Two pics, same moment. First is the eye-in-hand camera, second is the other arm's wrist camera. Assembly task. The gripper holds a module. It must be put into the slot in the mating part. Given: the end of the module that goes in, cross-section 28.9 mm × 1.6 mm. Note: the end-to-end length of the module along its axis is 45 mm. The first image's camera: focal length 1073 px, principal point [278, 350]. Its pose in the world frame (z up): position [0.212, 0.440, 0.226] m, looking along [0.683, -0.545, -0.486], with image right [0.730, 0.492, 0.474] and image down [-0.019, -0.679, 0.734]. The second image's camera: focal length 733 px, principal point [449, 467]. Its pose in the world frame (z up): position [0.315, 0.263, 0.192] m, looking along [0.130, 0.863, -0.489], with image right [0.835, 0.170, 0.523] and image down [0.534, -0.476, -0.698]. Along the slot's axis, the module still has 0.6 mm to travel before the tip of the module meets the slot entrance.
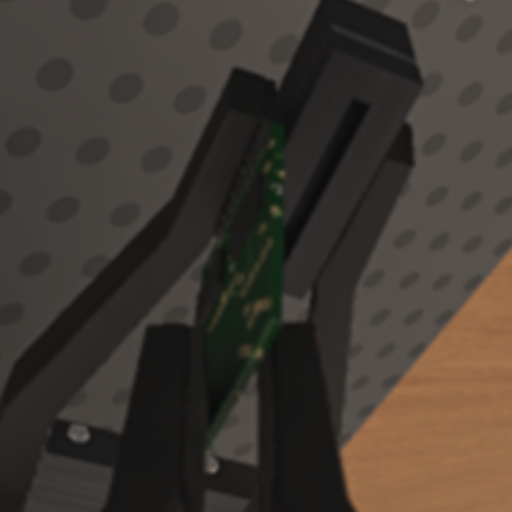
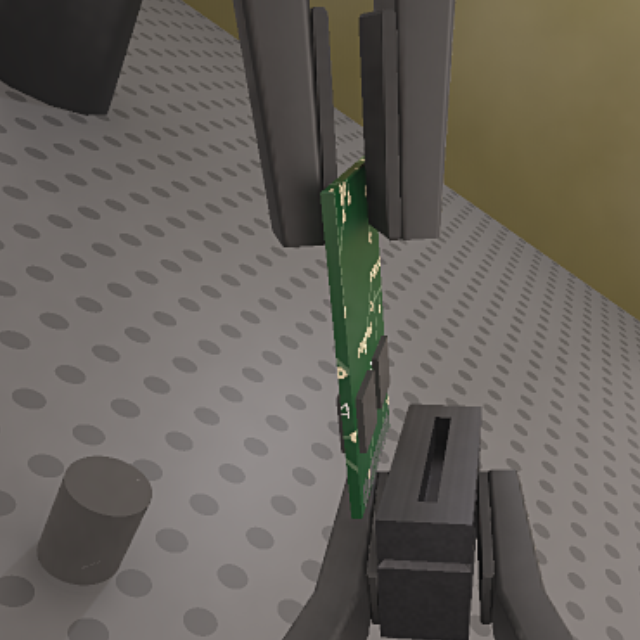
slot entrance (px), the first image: [317, 185]
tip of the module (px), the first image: [241, 200]
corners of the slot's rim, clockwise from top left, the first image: [352, 97], [371, 104], [285, 264], [268, 258]
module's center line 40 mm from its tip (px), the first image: [230, 376]
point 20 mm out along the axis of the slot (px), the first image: [324, 260]
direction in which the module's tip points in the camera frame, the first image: [0.01, -0.65, 0.76]
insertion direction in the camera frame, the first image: [-0.02, -0.64, 0.77]
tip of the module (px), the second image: [372, 468]
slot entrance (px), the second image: [436, 455]
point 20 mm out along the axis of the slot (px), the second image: [436, 342]
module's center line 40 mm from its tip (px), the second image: [353, 213]
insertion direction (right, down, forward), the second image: [-0.01, 0.87, 0.49]
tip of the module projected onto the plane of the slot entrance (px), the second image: [372, 471]
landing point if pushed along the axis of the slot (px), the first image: [241, 198]
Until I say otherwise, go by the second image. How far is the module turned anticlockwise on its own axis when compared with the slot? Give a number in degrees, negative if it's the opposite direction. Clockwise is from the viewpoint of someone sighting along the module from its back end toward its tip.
0
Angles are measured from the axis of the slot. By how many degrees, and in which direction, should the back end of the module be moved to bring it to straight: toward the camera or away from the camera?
2°, away from the camera
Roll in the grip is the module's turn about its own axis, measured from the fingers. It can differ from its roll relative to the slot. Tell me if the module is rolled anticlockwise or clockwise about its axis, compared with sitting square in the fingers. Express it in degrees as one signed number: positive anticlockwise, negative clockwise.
-23
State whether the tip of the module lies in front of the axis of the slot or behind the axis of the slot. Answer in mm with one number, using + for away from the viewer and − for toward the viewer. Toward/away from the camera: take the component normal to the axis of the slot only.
-5
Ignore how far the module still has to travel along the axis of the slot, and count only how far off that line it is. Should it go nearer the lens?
No
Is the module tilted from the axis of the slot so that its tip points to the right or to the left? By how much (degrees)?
right, 1°
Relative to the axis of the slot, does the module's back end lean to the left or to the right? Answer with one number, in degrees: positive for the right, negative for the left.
-1
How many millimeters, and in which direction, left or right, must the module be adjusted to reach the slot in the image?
11 mm, right
